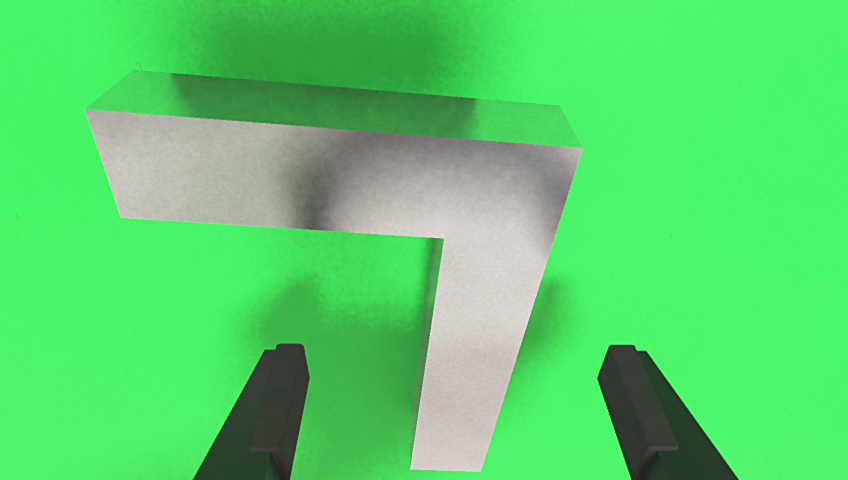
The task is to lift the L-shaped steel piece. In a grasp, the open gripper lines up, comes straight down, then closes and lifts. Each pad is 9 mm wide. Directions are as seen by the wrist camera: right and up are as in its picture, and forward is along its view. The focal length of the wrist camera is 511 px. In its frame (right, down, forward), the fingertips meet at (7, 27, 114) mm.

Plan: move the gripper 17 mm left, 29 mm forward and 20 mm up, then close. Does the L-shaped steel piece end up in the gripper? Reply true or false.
false

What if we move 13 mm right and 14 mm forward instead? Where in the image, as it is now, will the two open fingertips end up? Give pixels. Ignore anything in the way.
(370, 347) and (631, 347)

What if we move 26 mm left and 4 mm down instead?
(190, 377) and (487, 377)

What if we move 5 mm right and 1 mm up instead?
(329, 358) and (623, 359)

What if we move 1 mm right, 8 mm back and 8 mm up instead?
(304, 331) and (620, 332)
